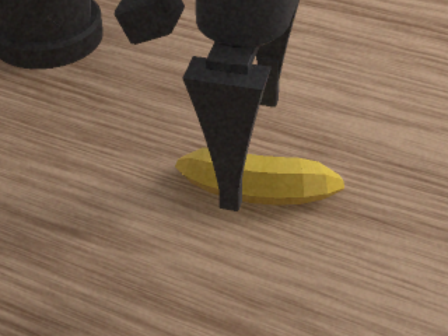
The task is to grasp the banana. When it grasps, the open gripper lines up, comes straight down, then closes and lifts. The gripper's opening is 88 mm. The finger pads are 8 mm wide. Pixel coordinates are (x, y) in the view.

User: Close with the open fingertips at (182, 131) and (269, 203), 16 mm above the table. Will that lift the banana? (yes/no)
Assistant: no
